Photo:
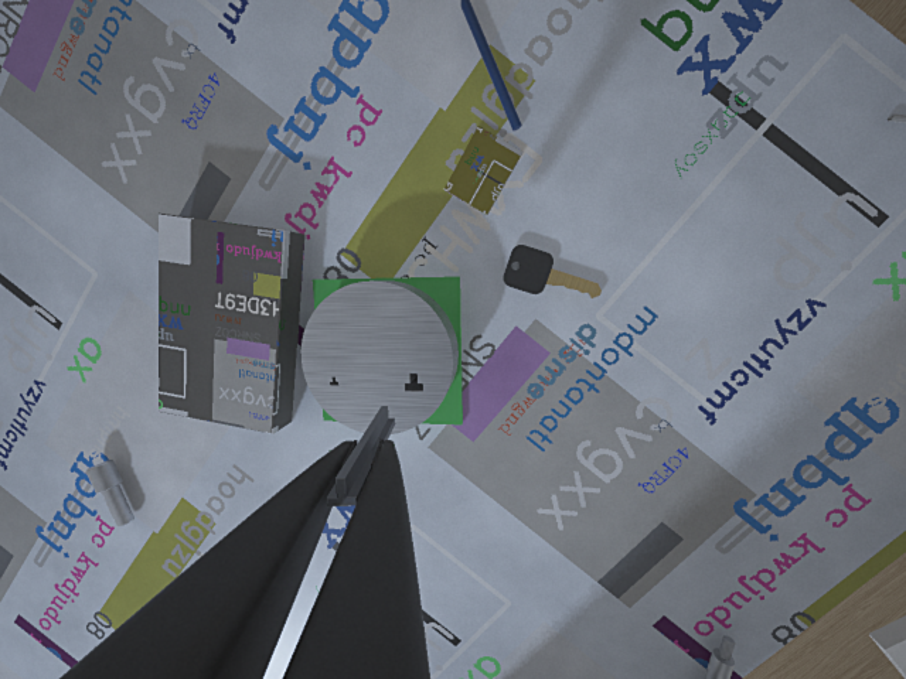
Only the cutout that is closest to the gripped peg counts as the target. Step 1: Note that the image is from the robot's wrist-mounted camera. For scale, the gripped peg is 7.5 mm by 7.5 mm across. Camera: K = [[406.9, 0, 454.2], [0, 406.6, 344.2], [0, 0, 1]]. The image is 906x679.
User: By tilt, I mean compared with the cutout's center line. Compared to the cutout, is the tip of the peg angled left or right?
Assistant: Left.
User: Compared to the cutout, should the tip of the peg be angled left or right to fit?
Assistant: Right.
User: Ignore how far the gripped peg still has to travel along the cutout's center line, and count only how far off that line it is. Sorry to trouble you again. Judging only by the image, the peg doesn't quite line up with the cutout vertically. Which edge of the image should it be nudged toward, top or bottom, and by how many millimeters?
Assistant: Top, 5 mm
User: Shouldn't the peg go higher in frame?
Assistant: Yes
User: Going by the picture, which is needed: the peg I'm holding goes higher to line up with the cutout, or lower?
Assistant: higher
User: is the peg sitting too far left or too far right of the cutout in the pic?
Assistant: too far left
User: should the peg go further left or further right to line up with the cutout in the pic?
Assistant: further right
